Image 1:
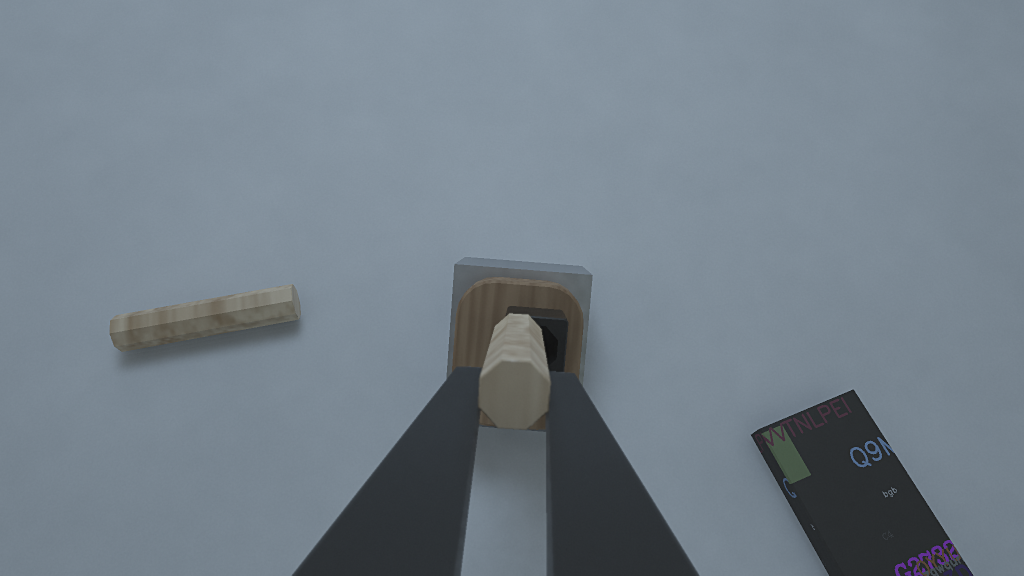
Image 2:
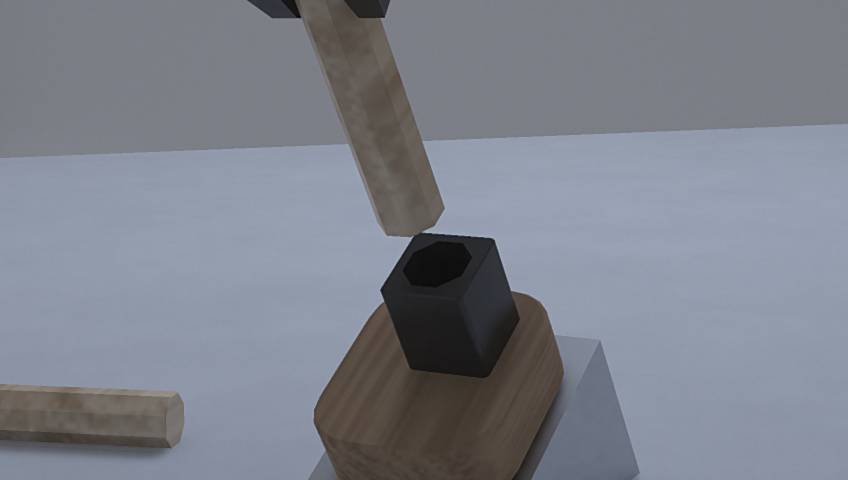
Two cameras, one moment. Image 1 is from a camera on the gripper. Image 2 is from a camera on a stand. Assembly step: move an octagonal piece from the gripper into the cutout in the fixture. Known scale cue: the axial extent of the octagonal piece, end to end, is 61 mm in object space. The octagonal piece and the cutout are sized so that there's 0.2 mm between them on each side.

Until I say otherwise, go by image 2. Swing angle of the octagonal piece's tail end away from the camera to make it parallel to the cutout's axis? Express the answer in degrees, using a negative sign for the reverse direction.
0

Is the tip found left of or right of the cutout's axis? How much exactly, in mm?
1.6 mm left

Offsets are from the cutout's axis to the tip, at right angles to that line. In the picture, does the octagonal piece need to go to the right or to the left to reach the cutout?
It needs to go to the right.

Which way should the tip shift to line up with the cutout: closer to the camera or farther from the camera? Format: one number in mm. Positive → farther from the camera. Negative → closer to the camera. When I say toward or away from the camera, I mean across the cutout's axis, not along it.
-6.1

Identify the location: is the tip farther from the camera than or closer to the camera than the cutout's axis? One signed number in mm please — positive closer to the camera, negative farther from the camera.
-6.1
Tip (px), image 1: [517, 336]
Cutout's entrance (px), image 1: [534, 348]
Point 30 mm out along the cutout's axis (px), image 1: [536, 371]
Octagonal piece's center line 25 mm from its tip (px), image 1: [516, 354]
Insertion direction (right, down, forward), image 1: [0.02, -0.09, 1.00]
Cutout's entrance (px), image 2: [437, 263]
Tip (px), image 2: [411, 216]
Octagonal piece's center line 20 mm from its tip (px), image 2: [381, 131]
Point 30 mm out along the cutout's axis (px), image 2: [392, 136]
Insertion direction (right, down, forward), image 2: [0.27, 0.76, 0.60]
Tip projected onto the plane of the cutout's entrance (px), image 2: [422, 248]
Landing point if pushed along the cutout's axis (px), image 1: [517, 332]
